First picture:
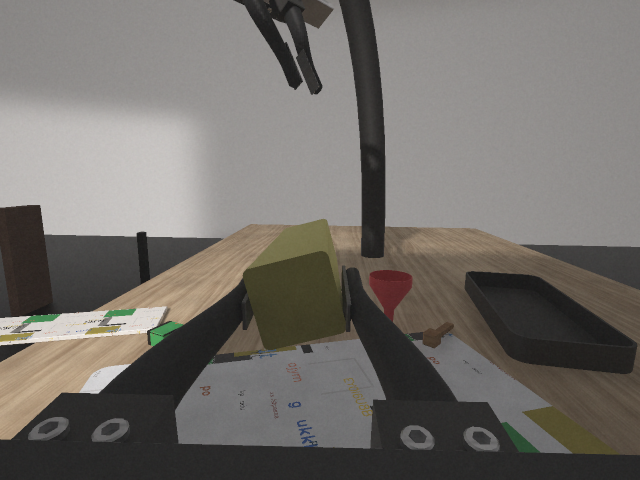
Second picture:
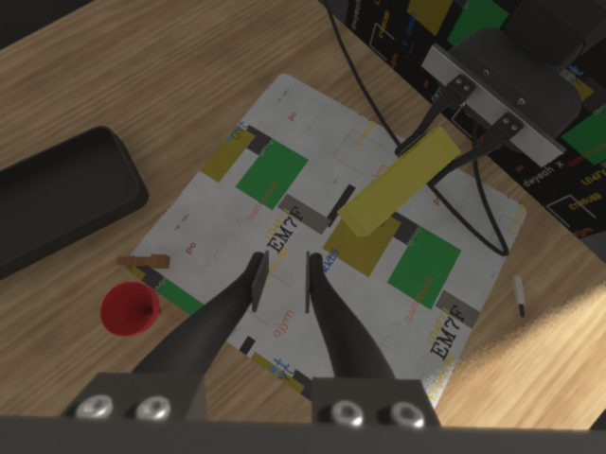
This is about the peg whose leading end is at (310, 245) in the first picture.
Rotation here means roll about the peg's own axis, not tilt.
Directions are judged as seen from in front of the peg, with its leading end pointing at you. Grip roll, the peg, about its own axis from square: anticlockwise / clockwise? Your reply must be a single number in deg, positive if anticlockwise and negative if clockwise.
-15.1
